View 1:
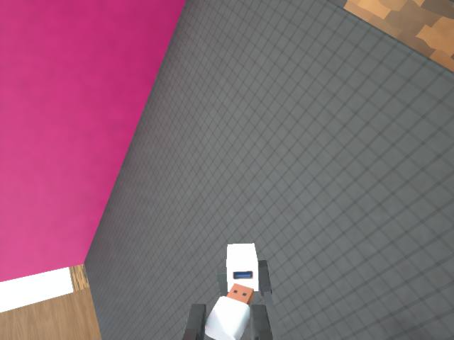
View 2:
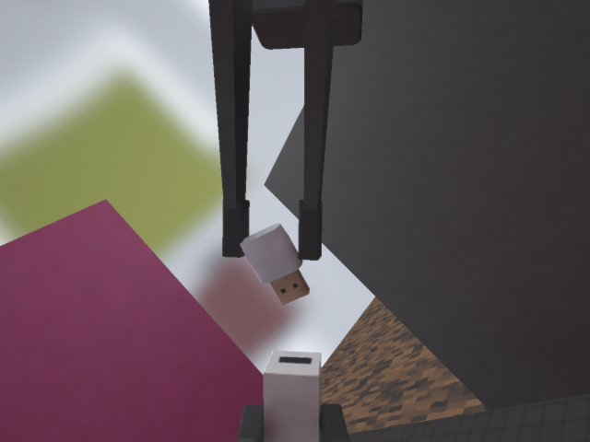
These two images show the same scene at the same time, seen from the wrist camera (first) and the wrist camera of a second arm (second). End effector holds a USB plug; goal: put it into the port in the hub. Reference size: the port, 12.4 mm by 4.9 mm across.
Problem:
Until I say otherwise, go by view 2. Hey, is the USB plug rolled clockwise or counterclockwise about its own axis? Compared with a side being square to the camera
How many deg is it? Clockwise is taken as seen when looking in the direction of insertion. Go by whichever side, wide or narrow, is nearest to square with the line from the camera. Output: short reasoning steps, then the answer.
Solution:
Across its tip, its midline runs from (283, 302) to (309, 291)
Square to the camera, that would run from (283, 304) to (309, 289)
So it's rolled about 19° clockwise
So: Clockwise, 19°
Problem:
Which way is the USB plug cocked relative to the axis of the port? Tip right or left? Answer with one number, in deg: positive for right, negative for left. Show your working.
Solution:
Tip at (296, 296)
30 mm back along its center line: (260, 234)
If it were straight, that would be at (296, 222)
The difference has a component of 35.3 px left
At about 2.57 px/mm, that's 35.3 / 2.57 = 13.7 mm
Its back end leans asin(13.7 / 30) = 27° that way, so its tip points right
So: 27
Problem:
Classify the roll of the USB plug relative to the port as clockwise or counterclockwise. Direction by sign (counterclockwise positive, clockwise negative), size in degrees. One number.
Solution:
-2
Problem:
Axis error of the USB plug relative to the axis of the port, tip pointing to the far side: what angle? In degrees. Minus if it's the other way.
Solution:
14
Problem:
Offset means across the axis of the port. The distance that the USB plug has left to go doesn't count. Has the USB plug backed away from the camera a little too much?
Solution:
Yes
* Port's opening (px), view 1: (242, 275)
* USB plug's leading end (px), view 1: (244, 288)
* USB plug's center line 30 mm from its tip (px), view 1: (219, 335)
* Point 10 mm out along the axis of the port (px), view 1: (243, 283)
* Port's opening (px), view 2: (295, 360)
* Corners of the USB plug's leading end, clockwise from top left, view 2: (283, 299), (310, 288), (309, 294), (282, 305)
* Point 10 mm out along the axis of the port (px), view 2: (294, 335)
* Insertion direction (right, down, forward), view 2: [0.00, 1.00, 0.05]
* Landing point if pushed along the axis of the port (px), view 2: (296, 355)
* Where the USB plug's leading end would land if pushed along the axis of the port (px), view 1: (242, 268)
